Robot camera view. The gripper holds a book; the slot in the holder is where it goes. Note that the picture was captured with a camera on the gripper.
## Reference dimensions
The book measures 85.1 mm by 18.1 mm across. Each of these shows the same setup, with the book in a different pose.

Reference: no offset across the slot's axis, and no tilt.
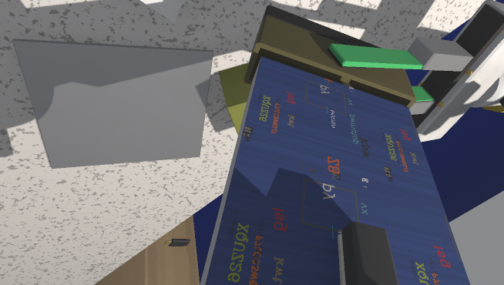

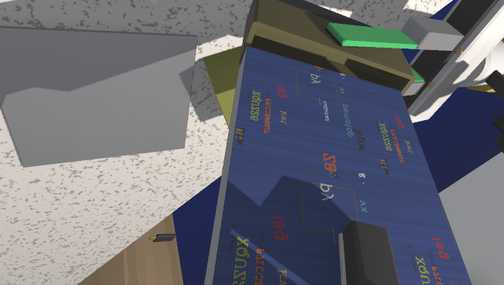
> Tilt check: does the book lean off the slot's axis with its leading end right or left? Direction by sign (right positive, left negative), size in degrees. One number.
1
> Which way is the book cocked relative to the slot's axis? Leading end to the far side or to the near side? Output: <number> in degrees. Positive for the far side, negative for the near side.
-4
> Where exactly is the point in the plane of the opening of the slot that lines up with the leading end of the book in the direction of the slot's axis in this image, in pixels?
(321, 74)

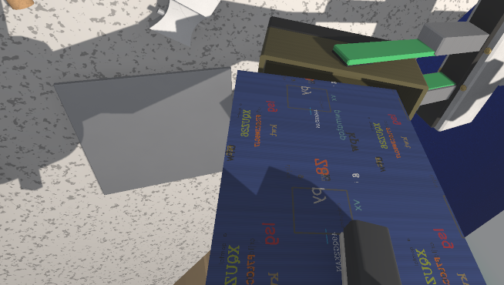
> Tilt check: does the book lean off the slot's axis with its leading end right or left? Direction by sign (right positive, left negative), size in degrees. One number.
-5
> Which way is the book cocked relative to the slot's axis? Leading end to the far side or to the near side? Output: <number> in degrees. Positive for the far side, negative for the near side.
-2
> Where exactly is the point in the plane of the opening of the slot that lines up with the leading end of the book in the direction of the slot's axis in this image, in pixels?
(316, 86)

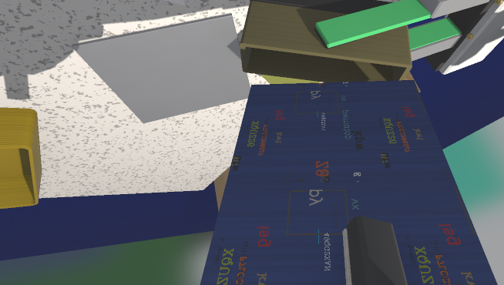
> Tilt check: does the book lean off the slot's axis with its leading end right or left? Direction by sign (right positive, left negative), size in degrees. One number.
-4
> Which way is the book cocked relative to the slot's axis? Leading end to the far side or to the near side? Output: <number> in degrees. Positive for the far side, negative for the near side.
20
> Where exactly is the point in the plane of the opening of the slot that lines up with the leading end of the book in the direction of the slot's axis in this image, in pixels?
(332, 70)

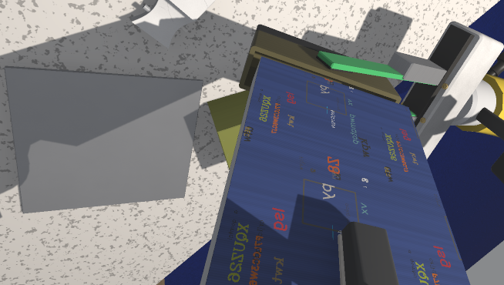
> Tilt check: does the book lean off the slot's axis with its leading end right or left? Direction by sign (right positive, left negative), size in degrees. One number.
7
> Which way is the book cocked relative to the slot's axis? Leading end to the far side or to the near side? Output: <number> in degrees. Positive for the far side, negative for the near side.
-10
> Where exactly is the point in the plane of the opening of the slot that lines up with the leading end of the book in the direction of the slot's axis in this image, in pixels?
(329, 84)
